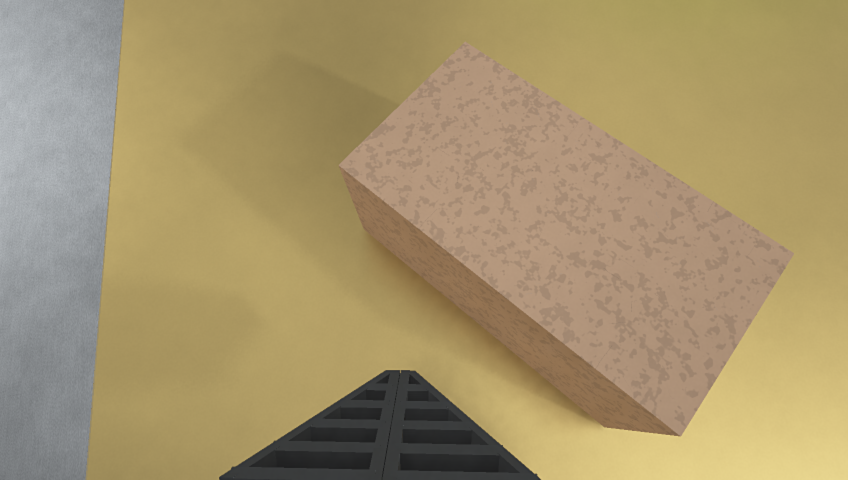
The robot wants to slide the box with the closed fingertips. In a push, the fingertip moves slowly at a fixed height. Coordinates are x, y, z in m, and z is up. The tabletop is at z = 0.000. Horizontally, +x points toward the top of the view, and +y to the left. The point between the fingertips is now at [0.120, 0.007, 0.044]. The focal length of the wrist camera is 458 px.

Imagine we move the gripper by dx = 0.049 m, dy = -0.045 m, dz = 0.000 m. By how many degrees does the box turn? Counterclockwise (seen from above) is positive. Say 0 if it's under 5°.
0

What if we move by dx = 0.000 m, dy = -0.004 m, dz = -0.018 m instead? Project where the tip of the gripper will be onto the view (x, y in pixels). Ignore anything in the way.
[415, 386]

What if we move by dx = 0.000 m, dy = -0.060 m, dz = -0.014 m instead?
[588, 385]
